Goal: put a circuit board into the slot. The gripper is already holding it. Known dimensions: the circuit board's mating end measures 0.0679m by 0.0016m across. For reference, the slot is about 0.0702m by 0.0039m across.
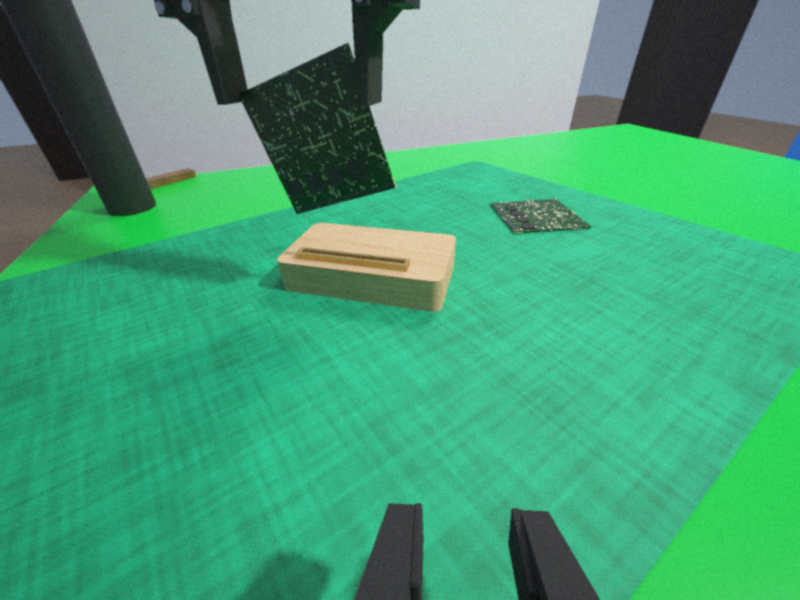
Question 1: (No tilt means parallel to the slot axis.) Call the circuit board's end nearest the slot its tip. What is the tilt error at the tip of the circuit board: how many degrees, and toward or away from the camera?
7° toward the camera

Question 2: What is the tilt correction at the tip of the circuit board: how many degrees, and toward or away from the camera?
7° away from the camera

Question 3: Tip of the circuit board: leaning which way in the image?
Right

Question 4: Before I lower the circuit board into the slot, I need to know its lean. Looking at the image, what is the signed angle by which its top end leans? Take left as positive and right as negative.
16°

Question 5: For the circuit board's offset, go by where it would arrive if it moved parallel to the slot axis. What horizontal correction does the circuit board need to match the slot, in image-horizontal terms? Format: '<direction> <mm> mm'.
right 1.0 mm
